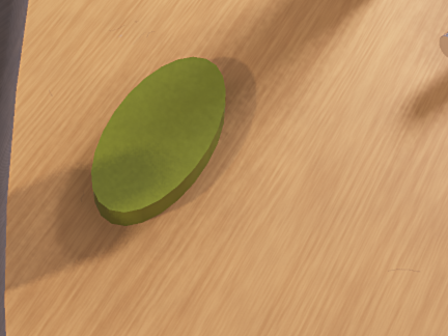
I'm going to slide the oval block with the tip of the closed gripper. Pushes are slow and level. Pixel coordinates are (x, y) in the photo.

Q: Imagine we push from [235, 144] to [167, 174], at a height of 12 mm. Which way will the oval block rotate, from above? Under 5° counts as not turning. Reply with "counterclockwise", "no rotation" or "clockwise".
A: clockwise
